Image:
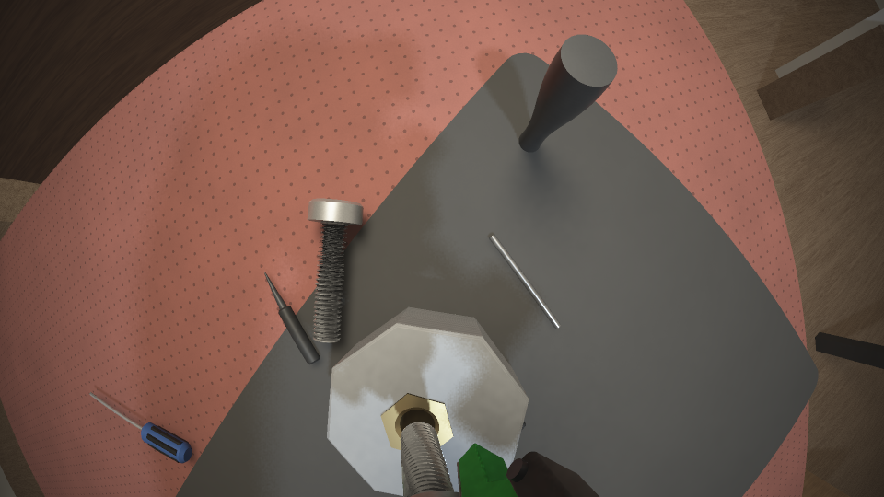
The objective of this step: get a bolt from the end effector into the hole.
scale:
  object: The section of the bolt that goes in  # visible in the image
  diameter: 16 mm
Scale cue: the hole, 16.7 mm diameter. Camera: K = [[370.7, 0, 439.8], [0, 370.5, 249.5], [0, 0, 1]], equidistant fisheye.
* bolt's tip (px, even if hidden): [418, 437]
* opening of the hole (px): [417, 426]
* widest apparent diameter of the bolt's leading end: 34 px
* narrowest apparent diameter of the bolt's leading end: 30 px
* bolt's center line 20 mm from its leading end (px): [422, 459]
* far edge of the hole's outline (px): [414, 441]
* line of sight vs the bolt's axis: 25.5°
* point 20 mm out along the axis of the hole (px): [413, 447]
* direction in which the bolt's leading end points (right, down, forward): [-0.12, 0.07, 0.99]
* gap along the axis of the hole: 17.0 mm
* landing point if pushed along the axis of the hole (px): [421, 420]
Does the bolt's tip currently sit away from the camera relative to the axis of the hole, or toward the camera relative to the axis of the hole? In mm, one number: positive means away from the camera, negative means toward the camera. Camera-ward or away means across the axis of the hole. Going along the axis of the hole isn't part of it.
-3.7
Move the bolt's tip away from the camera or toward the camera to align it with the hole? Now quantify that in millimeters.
3.7 mm away
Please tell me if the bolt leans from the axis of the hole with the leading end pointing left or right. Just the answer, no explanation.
left
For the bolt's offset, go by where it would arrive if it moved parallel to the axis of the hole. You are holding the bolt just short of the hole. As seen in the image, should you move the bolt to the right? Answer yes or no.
No
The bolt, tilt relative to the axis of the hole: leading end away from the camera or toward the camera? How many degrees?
4.9° away
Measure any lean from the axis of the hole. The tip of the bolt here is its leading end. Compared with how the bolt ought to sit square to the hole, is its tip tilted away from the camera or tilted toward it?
Away from the camera
